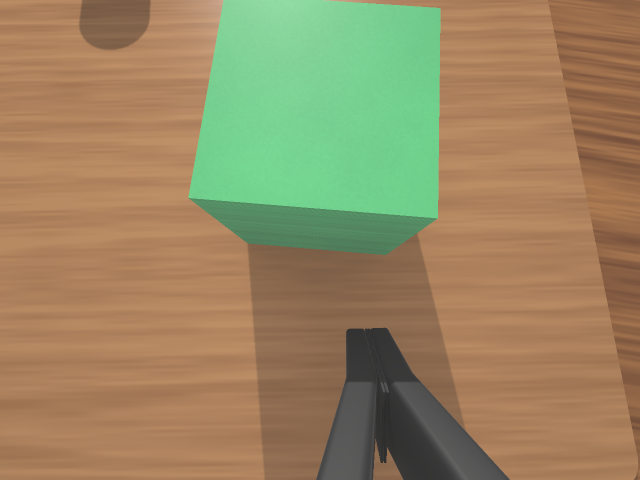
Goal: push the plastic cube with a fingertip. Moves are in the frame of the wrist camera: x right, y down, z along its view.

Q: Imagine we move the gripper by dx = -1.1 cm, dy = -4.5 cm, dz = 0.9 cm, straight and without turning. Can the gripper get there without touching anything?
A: No.

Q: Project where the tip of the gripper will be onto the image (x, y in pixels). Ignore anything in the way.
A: [335, 231]
